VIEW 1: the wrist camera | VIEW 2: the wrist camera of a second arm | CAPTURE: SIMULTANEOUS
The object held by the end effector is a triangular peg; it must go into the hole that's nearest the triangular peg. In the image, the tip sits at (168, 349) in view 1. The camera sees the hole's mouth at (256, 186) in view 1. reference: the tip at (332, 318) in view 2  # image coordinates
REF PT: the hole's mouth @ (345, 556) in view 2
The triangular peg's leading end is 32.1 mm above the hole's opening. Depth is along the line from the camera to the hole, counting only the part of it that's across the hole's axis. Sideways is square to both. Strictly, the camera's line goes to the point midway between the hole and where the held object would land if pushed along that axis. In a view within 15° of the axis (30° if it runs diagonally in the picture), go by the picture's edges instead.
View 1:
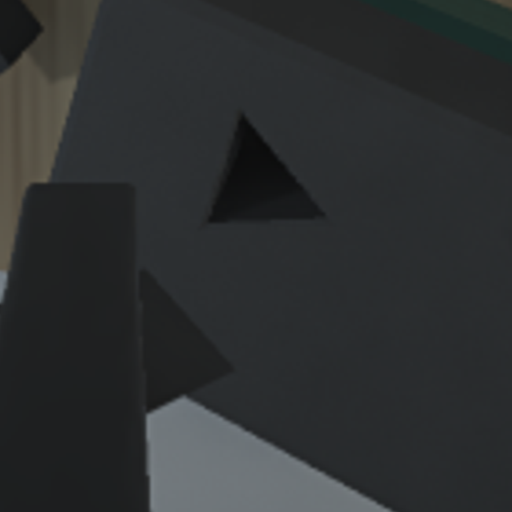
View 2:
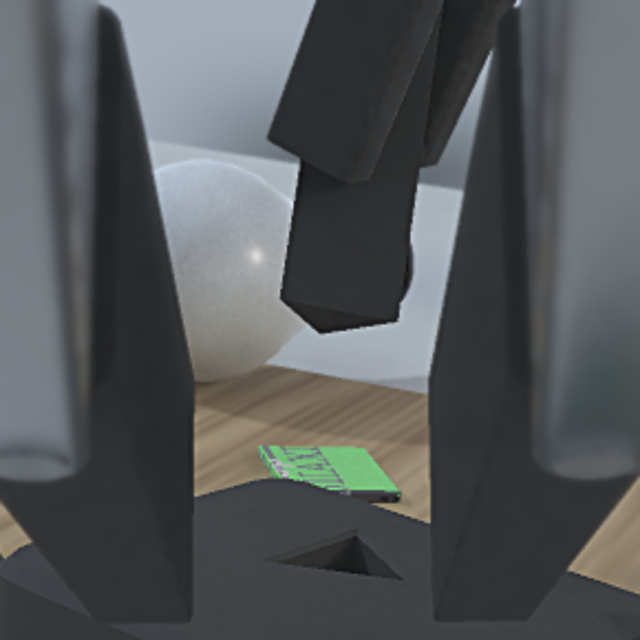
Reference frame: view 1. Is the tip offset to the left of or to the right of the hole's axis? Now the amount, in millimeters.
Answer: Left, 2.8 mm
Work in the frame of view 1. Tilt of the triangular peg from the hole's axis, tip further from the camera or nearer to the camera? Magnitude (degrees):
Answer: Further, 23 degrees
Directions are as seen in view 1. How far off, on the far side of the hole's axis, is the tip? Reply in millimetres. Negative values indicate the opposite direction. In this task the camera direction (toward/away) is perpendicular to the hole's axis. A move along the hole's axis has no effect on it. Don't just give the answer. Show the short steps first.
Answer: View 1: tip at (168, 349), hole at (256, 186)
View 2: tip at (332, 318), hole at (345, 556)
Let g be the gap along the axis, d the offset away from view 1's camera, and s the offset to the right in view 1
s ≈ -2.8 mm
In view 1 it looks 20.7 mm out along the axis: 0.55 g + 0.83 d + 0.01 s = 20.7
In view 2 it looks 29.8 mm out along the axis: 0.94 g - 0.26 d - 0.23 s = 29.8
Solving: g = 32.1 mm, d = 3.7 mm
Answer: +3.7
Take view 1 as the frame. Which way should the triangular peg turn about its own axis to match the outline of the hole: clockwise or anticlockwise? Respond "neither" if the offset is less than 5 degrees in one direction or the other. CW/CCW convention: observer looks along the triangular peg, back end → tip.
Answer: Clockwise
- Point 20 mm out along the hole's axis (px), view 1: (223, 273)
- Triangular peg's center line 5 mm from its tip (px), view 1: (152, 355)
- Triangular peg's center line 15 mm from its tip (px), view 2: (349, 205)
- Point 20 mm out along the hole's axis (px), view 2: (358, 412)
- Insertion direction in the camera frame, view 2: [-0.09, 0.93, 0.35]
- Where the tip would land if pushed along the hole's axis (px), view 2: (311, 555)
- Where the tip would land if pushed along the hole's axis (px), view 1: (231, 198)
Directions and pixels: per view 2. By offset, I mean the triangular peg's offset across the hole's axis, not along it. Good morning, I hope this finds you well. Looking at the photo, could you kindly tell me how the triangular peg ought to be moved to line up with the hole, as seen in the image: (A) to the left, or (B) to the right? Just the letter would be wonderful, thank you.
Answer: B
